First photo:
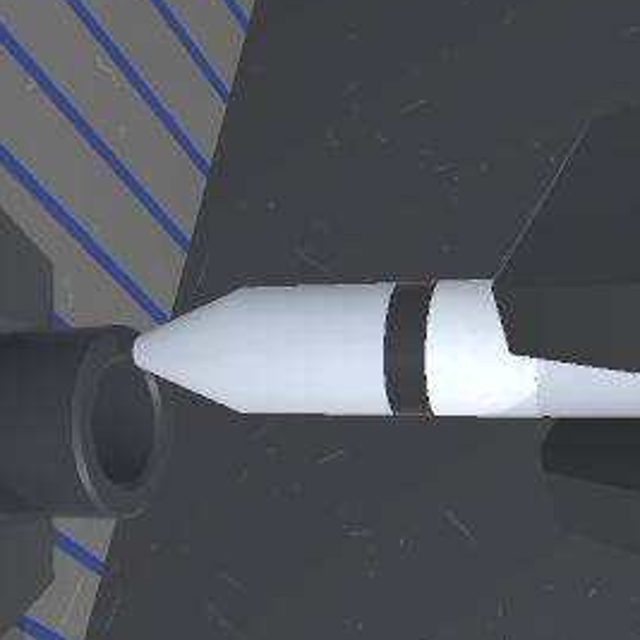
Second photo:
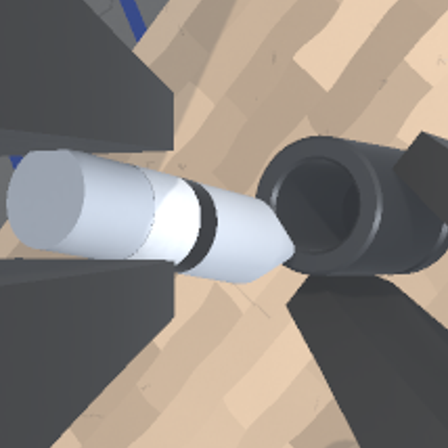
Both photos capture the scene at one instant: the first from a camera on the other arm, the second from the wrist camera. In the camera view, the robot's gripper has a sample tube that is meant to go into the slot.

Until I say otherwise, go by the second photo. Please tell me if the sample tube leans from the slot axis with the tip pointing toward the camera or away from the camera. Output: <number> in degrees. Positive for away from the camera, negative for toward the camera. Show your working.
If it were straight, the sample tube would be seen about 27° from end-on
It's seen about 33° from end-on
Its back end leans 33 - 27 = 6° away from the camera, so its tip points toward the camera
Answer: -6
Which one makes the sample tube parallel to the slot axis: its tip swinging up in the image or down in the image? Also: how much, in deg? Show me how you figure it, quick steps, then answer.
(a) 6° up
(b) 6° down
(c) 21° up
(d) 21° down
Tip at (285, 249)
30 mm back along its center line: (95, 207)
If it were straight, that would be at (119, 245)
The difference has a component of 36.4 px up in the image
At about 11.88 px/mm, that's 36.4 / 11.88 = 3.1 mm
Its back end leans asin(3.1 / 30) = 6° that way, so its tip points down in the image
Answer: a
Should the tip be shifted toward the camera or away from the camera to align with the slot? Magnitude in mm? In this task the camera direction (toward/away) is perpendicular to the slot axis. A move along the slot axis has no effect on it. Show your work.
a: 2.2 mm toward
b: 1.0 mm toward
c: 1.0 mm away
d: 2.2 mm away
The second photo: tip at (285, 249), slot at (314, 205)
The first photo: tip at (138, 351), slot at (128, 422)
Let g be the gap along the axis, d the offset away from the second photo's camera, and s the offset downward in the second photo
s ≈ 4.6 mm
In the second photo it looks 2.5 mm out along the axis: 0.44 g + 0.9 d - 0.03 s = 2.5
In the first photo it looks 0.8 mm out along the axis: 0.87 g + 0.4 d - 0.3 s = 0.8
Solving: g = 1.5 mm, d = 2.2 mm
Answer: a
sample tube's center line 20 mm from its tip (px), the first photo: (427, 348)
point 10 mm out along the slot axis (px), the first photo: (255, 420)
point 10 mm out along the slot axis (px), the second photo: (268, 201)
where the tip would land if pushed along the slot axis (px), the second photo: (291, 249)
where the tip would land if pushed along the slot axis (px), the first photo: (121, 352)
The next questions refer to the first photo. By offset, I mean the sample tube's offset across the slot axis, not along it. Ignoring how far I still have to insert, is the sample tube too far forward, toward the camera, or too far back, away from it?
It's too far forward.
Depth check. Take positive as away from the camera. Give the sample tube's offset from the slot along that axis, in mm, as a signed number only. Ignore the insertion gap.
-0.8
